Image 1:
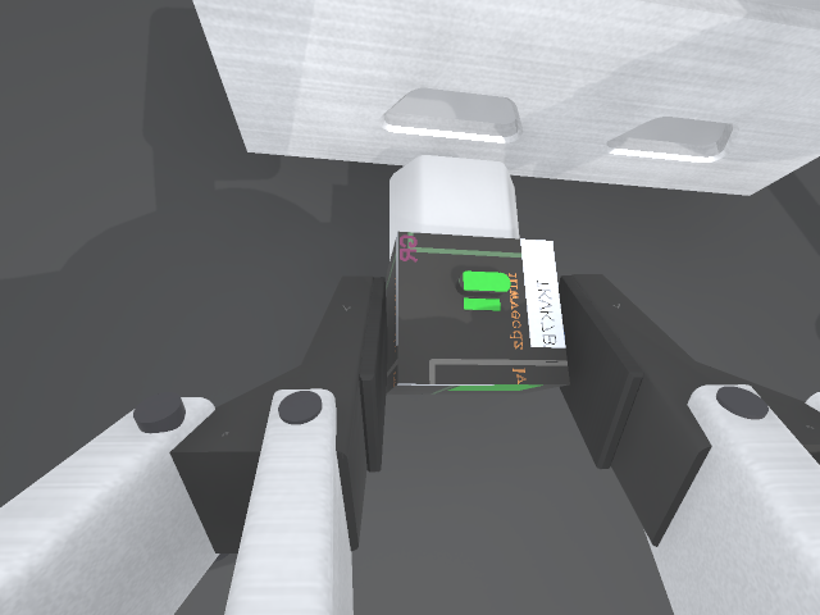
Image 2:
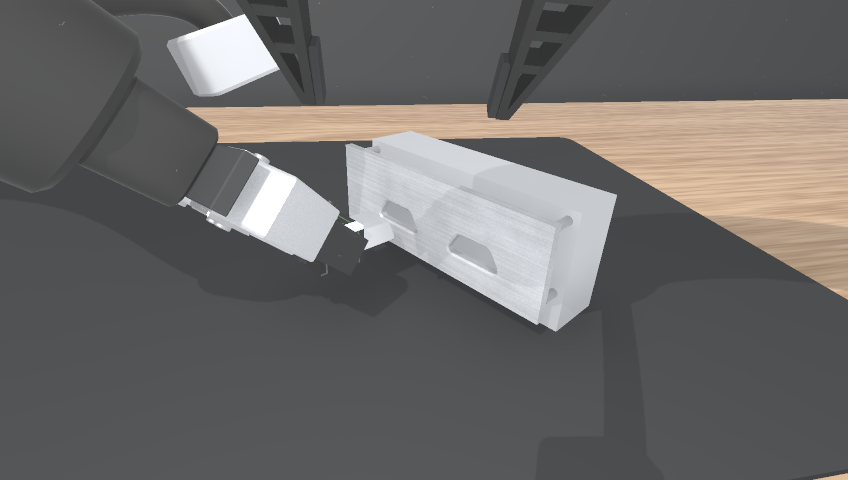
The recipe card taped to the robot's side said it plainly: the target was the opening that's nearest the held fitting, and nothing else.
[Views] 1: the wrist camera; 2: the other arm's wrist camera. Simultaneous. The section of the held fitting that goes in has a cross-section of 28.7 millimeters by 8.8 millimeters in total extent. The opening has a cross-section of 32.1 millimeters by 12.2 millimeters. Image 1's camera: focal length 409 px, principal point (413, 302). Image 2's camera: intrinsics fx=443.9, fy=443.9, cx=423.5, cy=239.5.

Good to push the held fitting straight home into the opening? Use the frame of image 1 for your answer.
Yes. It's lined up and straight, so push it straight in.
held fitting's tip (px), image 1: (457, 170)
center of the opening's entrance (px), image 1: (456, 116)
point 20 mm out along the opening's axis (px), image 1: (460, 195)
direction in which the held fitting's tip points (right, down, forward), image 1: [-0.01, -0.96, 0.29]
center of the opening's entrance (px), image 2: (397, 215)
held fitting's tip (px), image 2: (378, 222)
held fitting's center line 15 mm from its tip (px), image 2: (356, 230)
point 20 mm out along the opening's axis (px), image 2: (369, 225)
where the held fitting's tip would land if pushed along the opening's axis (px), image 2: (397, 216)
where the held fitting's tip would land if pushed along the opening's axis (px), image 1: (455, 118)
